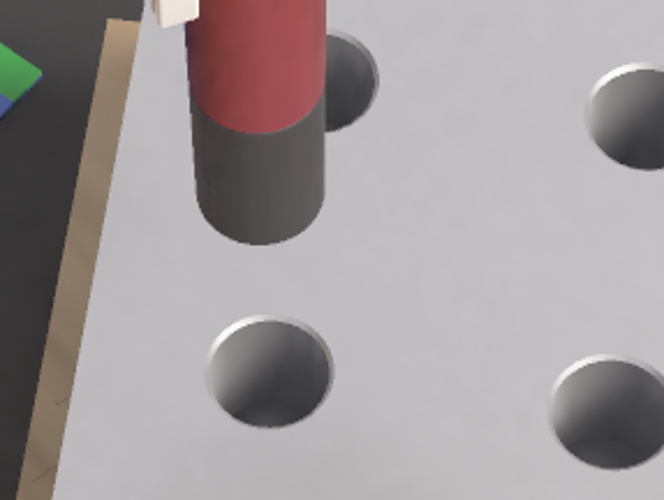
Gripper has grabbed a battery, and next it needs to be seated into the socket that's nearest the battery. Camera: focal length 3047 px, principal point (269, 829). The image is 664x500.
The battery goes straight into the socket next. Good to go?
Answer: Yes. It's lined up and straight, so slide it straight in.
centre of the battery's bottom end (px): (260, 191)
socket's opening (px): (269, 371)
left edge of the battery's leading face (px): (198, 194)
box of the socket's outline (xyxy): [209, 318, 329, 425]
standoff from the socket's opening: 29.7 mm
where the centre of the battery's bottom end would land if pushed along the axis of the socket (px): (268, 369)
